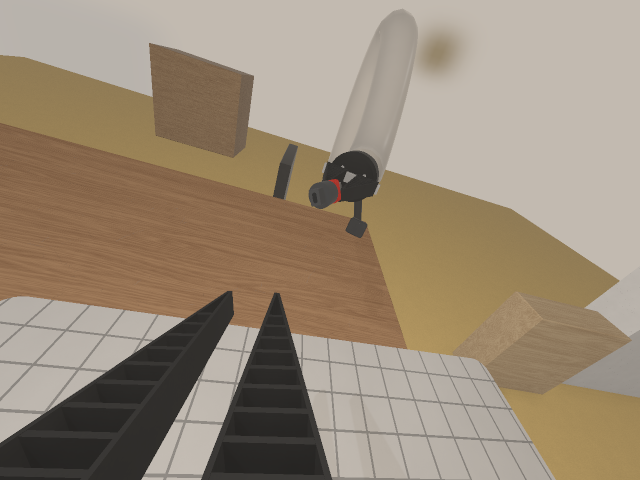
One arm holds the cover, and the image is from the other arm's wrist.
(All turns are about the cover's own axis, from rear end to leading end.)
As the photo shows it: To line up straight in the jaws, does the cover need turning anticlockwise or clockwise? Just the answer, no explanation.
clockwise
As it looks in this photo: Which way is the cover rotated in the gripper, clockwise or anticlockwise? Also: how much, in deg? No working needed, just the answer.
31 degrees anticlockwise
